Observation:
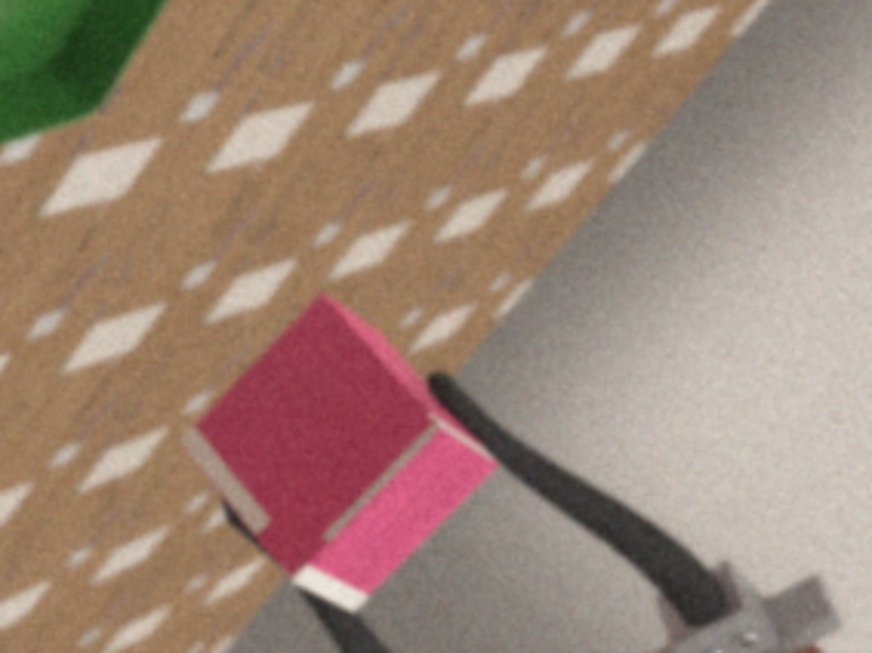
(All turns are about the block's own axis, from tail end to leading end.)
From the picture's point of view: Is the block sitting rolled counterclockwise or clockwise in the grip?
Counterclockwise
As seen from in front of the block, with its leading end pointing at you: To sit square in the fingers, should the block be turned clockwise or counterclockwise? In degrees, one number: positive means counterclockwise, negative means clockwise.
-18
